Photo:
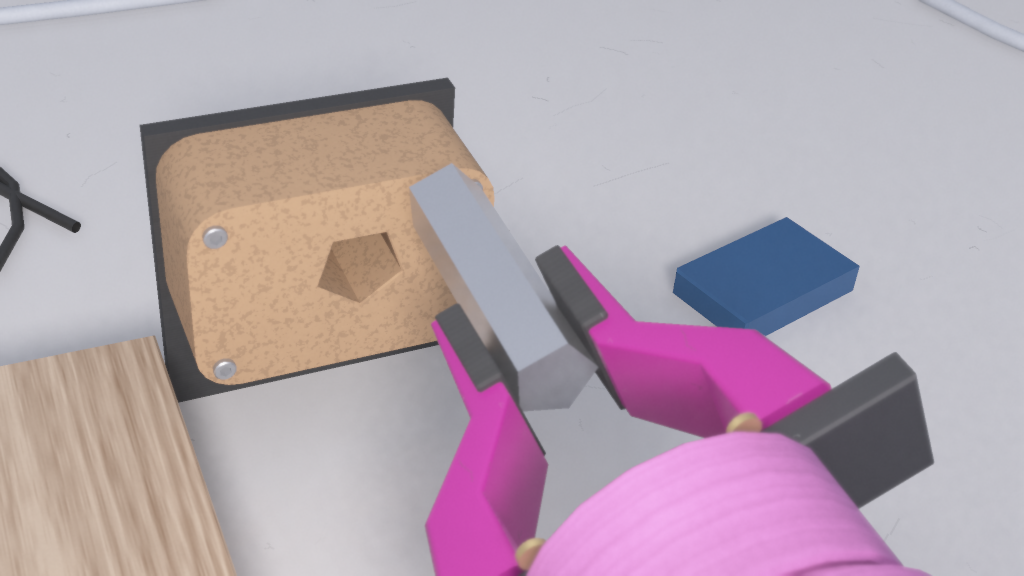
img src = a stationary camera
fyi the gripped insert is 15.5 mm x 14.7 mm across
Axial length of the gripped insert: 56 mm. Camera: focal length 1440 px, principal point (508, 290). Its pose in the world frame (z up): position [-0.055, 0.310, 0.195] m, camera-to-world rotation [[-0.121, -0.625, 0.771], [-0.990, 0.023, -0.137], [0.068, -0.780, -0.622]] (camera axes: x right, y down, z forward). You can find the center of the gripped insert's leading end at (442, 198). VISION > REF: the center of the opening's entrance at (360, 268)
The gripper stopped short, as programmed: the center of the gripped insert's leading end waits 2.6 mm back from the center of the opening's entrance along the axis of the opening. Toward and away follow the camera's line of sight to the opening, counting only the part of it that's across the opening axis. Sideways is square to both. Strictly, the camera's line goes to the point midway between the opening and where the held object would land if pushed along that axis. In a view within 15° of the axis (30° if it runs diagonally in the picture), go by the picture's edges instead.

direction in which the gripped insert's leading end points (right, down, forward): [-0.37, -0.60, 0.71]
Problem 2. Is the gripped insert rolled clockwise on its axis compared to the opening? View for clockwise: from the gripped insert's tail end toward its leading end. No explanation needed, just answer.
no
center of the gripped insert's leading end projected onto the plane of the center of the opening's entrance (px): (437, 190)
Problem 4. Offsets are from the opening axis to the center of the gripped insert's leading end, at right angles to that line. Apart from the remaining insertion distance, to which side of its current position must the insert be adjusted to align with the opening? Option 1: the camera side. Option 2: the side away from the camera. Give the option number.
2
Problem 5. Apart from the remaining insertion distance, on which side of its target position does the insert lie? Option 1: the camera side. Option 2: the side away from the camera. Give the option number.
1
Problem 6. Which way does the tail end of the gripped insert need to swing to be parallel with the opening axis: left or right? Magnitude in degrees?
1° right
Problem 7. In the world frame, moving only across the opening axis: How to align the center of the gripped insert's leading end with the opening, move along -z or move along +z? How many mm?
15.6 mm -z
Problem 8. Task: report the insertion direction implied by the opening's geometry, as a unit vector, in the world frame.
[0.96, 0.28, 0.00]
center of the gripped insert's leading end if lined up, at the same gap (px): (364, 275)
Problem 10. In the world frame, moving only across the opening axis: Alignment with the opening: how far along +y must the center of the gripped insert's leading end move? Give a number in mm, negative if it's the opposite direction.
15.4
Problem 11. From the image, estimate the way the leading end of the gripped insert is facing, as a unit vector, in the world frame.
[0.97, 0.26, 0.00]
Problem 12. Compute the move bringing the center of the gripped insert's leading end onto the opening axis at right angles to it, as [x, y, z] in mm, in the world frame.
[-4.4, 15.4, -15.6]
